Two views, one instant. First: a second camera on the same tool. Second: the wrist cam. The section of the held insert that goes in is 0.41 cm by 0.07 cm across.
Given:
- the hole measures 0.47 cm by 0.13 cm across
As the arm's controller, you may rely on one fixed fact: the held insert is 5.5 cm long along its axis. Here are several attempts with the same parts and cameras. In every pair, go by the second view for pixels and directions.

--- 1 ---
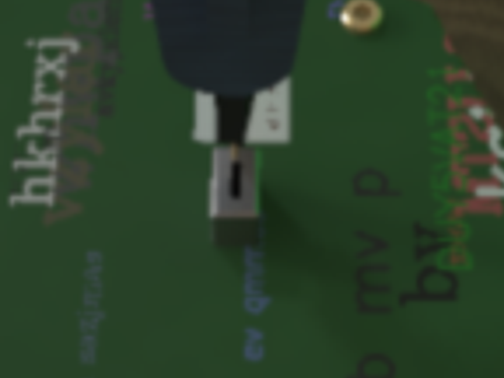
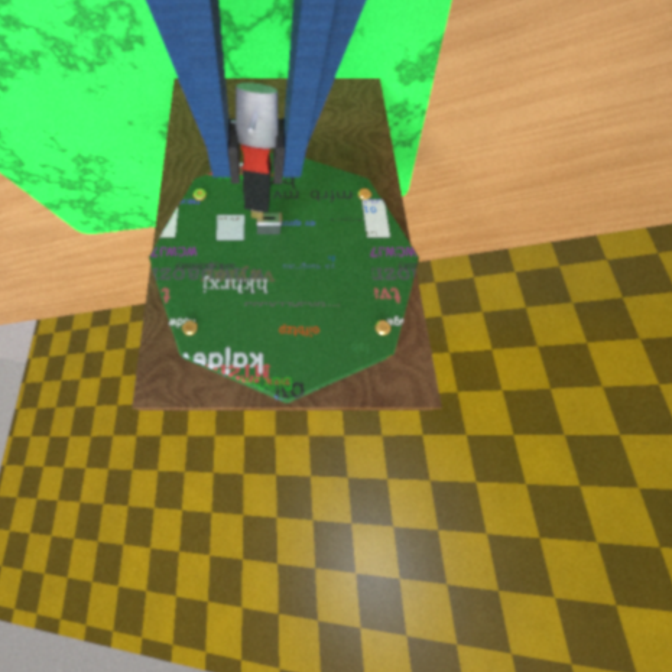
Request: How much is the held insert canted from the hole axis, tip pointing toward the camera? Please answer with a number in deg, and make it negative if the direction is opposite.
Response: 0.0
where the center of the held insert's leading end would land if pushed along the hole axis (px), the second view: [257, 217]

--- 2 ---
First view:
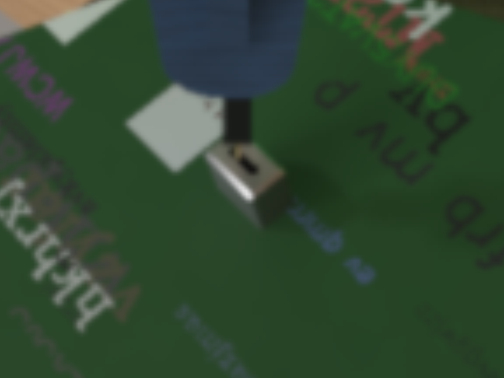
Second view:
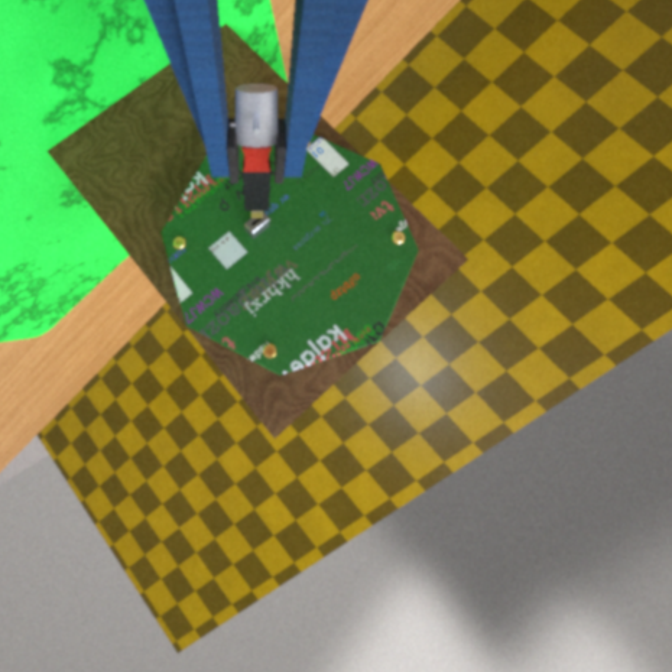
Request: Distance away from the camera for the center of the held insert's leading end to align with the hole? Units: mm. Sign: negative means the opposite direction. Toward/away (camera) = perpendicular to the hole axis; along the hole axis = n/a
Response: 0
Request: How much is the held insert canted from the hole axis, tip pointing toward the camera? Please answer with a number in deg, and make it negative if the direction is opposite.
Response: 10.9
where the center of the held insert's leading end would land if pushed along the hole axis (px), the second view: [257, 220]
